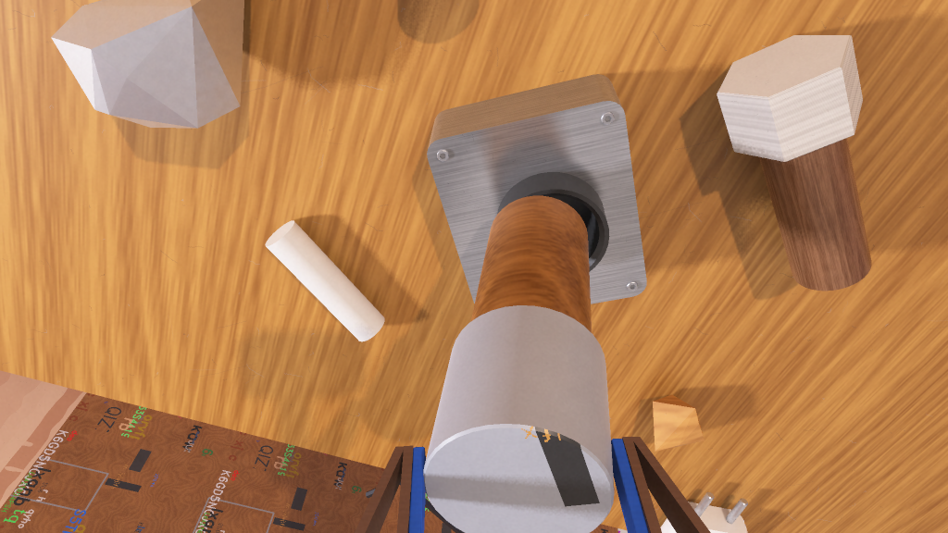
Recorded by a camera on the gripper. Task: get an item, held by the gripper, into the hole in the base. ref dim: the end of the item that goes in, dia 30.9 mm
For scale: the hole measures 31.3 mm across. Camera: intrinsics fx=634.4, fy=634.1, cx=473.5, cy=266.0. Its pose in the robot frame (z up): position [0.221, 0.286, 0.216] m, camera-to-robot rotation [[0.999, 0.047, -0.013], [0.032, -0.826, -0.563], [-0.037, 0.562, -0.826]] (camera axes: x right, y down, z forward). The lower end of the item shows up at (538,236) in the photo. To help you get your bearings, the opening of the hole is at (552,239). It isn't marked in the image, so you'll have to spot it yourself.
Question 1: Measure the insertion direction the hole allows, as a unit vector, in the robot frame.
[0.00, 0.00, -1.00]
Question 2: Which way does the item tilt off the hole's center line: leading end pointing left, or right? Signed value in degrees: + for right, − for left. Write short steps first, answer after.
Leading end at (538,236)
50 mm back along its center line: (529,336)
If it were straight, that would be at (547,339)
The difference has a component of 17.5 px left
At about 3.97 px/mm, that's 17.5 / 3.97 = 4.4 mm
Its tail end leans asin(4.4 / 50) = 5° that way, so its leading end points right
=> 5
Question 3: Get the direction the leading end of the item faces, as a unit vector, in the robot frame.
[0.09, -0.01, -1.00]
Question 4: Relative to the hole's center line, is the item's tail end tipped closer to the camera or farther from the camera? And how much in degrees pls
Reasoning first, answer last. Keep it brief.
If it were straight, the item would be seen about 32° from end-on
It's seen about 31° from end-on
Its tail end leans 32 - 31 = 1° closer to the camera, so its leading end points farther from the camera
=> 1 degree closer
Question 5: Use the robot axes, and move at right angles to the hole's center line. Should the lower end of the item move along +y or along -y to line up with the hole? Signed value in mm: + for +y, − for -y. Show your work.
Move right ≈ 4.4 mm, along [0.98, 0.18, 0.00]
Move farther from the camera ≈ 6.7 mm, along [0.18, -0.98, 0.00]
y: 4.4 × 0.18 + 6.7 × -0.98 = -5.8 mm
=> -5.8
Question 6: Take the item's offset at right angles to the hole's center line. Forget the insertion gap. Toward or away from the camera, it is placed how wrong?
Too much toward the camera
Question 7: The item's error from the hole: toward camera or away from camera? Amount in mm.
Toward camera, 6.7 mm.
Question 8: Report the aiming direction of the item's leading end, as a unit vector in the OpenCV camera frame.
[0.13, -0.55, 0.83]
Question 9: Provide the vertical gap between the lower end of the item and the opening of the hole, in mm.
7.9
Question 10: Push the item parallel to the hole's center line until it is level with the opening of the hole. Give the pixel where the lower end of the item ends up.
(537,223)
